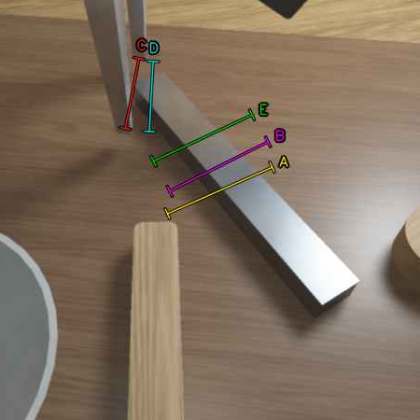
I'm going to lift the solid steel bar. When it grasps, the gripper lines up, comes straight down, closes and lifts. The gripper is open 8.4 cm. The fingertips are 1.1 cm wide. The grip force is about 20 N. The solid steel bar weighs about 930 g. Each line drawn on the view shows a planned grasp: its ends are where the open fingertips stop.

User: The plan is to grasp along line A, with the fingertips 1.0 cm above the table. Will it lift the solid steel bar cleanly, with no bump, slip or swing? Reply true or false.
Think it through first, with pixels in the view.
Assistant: Open fingertips: (167, 213) and (272, 167)
Way in: clear.
The fingers overlap it by 0.9 cm from their tips.
Width at the pads: 2.8 cm
Once gripped, the pads press on it head-on.
Weight: about 930 g
Center of mass: (226, 175), 0.9 cm horizontally from the middle of where it's gripped
The pads can hold that.
Answer: true
